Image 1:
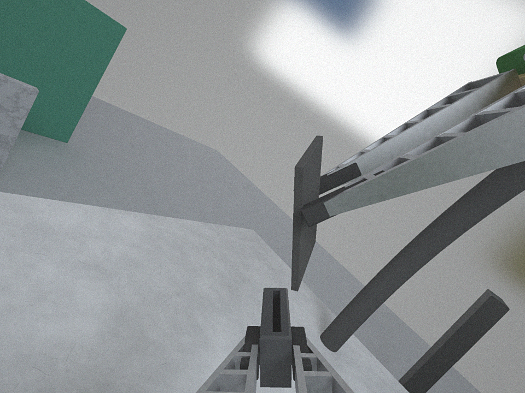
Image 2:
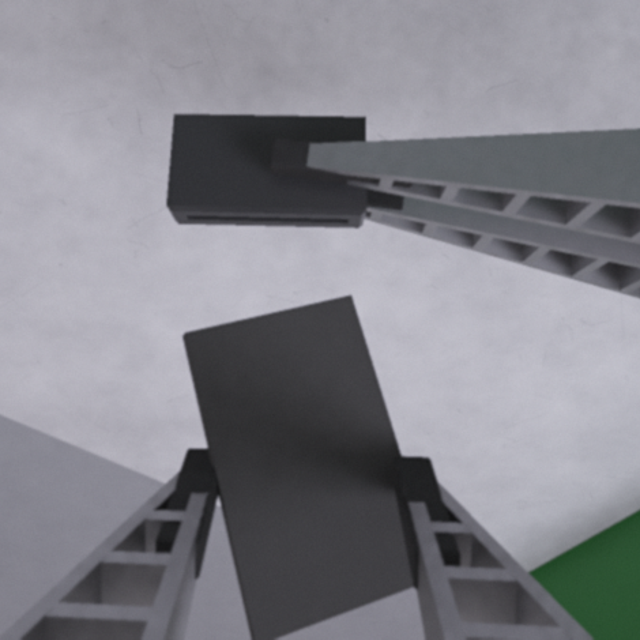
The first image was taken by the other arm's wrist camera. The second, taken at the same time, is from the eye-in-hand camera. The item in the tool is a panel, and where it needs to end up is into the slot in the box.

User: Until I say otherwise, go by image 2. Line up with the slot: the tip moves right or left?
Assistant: Left
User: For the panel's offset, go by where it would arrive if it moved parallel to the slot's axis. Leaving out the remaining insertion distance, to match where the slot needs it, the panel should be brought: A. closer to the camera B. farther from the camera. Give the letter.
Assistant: B
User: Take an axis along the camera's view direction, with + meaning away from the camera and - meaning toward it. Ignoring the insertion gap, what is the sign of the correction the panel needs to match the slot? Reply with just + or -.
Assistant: +
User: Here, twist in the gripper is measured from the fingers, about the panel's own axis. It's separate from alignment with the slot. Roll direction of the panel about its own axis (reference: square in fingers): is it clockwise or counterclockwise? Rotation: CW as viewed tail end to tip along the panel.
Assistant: Clockwise
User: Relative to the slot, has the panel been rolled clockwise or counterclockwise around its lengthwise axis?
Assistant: Clockwise
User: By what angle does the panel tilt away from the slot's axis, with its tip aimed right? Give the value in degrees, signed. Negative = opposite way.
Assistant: -17
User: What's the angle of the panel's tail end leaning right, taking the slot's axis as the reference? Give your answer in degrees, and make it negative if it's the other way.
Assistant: 17
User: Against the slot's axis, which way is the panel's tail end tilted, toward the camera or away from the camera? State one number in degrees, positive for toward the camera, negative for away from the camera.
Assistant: 1
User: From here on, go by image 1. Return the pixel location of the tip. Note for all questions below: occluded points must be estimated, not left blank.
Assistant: (304,263)
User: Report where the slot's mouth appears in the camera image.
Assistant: (276,308)
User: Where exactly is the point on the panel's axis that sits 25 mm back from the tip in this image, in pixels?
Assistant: (306,221)
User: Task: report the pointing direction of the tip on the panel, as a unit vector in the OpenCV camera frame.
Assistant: [0.02, 0.89, 0.46]
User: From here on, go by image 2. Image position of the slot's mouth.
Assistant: (266,219)
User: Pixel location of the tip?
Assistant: (269,314)
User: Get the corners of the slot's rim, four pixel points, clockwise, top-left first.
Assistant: (185,215), (348,219), (347,223), (187,219)
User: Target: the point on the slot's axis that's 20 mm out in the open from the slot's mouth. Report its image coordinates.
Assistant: (263,298)
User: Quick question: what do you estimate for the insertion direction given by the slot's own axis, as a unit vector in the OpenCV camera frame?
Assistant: [0.04, -0.94, 0.35]
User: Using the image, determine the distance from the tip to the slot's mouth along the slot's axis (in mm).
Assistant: 26
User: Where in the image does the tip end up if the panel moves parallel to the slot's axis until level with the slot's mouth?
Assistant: (273,203)
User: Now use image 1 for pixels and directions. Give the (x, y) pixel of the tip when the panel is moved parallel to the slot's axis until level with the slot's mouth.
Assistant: (303,310)
